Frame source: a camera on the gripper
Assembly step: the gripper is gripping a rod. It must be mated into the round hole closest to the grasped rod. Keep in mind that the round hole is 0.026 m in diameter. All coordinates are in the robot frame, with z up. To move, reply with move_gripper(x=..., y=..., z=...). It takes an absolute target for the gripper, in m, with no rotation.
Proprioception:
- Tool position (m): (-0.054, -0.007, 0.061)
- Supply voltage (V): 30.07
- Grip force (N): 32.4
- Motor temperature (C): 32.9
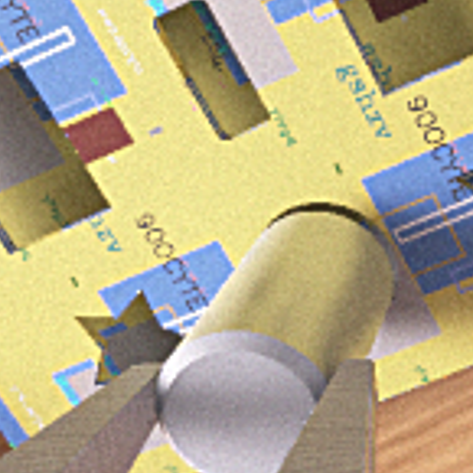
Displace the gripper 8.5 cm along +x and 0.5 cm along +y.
move_gripper(x=0.031, y=-0.002, z=0.061)

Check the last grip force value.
32.4 N
